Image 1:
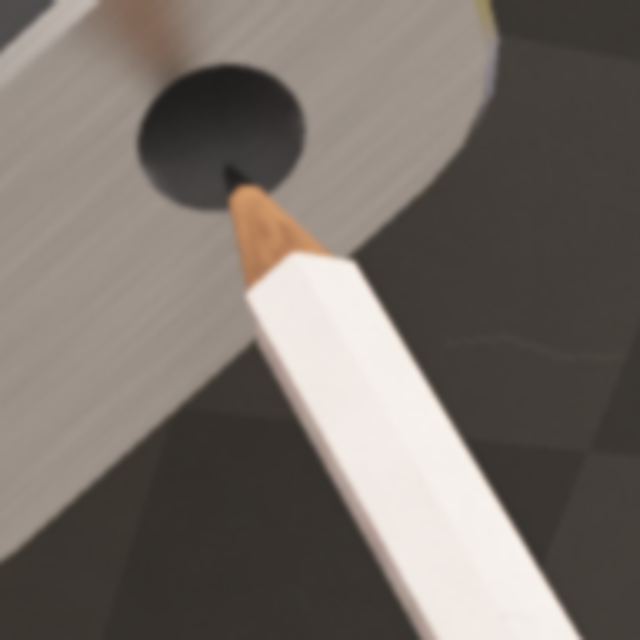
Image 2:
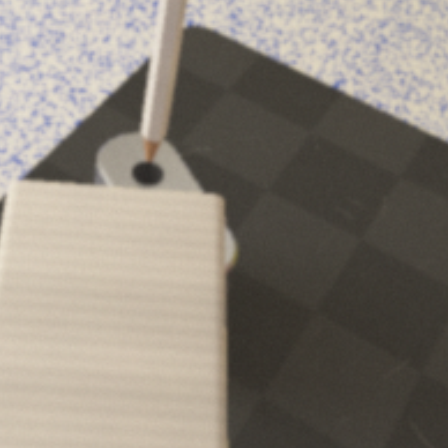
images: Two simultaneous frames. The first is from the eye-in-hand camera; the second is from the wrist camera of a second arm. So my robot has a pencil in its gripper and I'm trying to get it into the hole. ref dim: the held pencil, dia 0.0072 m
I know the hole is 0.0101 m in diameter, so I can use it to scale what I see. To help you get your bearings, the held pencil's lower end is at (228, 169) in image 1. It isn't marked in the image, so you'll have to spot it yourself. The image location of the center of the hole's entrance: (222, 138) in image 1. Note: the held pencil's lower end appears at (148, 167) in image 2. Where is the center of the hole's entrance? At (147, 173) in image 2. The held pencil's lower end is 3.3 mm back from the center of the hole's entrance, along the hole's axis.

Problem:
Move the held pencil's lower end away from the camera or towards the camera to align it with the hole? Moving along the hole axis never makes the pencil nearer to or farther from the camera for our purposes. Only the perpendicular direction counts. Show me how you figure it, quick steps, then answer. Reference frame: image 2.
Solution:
Image 2: leading end at (148, 167), hole at (147, 173)
Image 1: leading end at (228, 169), hole at (222, 138)
Let g be the gap along the axis, d the offset away from image 2's camera, and s the offset to the right in image 2
s ≈ -0.1 mm
In image 2 it looks 1.8 mm out along the axis: 0.68 g + 0.73 d = 1.8
In image 1 it looks -0.6 mm across the axis (right is positive): 0.97 d - 0.26 s = -0.6
Solving: g = 3.3 mm, d = -0.6 mm
So: away
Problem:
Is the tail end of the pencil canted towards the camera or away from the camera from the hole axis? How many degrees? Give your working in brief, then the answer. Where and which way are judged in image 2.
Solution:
If it were straight, the pencil would be seen about 43° from end-on
It's seen about 43° from end-on
Its tail end leans 43 - 43 = 0°
So: 0°
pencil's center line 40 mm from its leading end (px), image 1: (464, 577)
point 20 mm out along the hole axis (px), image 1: (331, 325)
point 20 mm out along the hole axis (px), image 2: (154, 126)
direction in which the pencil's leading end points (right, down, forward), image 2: [-0.11, 0.75, 0.66]
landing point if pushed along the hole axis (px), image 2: (147, 175)
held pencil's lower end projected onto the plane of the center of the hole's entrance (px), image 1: (211, 140)
